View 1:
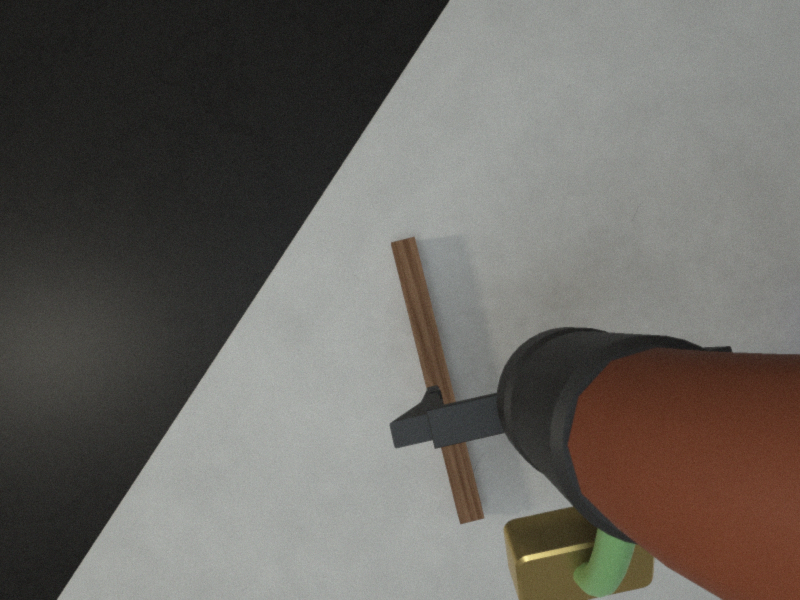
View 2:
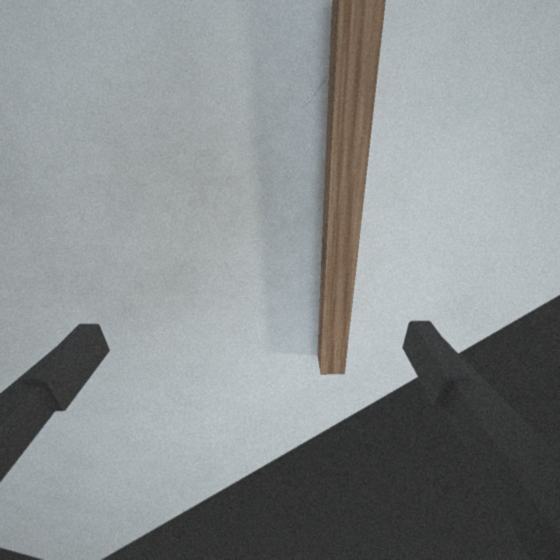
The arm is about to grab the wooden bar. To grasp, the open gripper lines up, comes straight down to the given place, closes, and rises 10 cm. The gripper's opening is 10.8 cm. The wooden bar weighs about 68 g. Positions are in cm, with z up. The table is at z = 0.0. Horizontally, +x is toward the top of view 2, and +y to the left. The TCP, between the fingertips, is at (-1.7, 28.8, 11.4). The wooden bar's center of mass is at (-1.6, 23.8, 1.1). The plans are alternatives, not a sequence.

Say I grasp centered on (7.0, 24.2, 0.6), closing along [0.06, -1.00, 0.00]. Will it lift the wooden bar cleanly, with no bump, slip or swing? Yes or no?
Yes

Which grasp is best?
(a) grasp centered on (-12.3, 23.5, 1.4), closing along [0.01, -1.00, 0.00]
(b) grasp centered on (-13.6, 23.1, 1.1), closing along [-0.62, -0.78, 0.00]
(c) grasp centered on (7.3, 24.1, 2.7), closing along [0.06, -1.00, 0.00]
(a)

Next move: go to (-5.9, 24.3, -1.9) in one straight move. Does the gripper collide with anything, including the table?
Yes.

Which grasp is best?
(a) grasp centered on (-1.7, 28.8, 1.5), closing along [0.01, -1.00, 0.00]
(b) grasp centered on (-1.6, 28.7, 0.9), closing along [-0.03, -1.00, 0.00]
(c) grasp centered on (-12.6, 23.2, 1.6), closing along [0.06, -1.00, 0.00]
(c)
